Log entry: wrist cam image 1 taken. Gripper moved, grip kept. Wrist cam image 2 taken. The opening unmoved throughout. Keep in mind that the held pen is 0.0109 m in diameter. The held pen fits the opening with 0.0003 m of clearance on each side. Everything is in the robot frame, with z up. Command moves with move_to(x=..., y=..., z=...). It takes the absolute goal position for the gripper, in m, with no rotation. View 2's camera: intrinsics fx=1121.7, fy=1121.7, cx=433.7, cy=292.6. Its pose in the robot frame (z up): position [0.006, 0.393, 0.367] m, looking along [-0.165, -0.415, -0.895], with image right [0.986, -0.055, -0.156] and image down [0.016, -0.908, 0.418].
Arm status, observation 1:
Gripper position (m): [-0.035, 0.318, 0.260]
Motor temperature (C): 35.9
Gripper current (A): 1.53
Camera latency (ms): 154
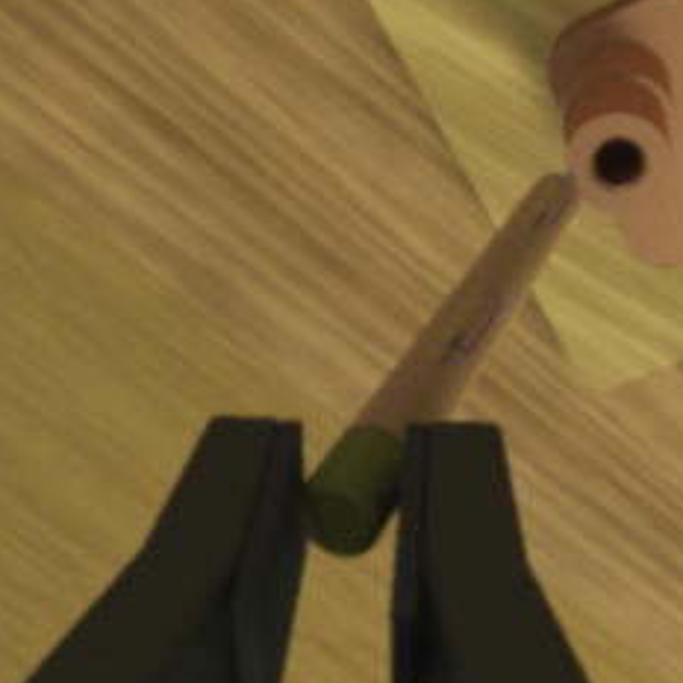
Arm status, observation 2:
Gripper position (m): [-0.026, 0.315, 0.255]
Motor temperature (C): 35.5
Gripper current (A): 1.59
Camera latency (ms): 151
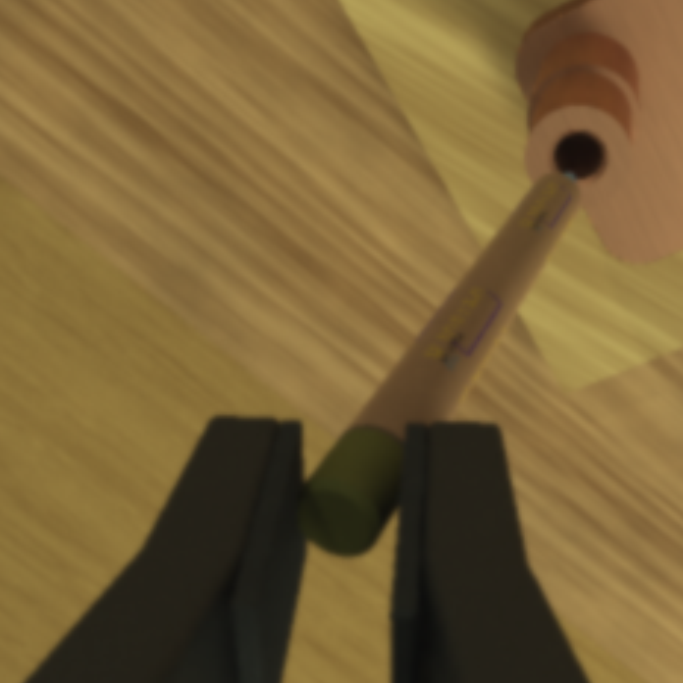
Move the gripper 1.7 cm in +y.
move_to(x=-0.026, y=0.332, z=0.255)
